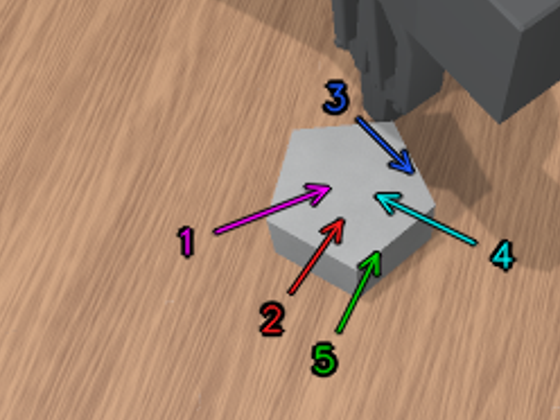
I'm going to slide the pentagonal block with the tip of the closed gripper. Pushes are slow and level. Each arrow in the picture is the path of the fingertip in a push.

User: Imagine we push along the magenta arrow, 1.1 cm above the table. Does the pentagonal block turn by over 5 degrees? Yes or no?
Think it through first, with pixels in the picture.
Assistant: The push goes from (216, 232) to (327, 188).
In the picture, it goes mostly right.
The center of mass is at (350, 205). Projected to the push's height, it's at (350, 212).
The push's line passes above the center of mass.
Pushing right, above the center of mass, turns it clockwise.
Answer: Yes
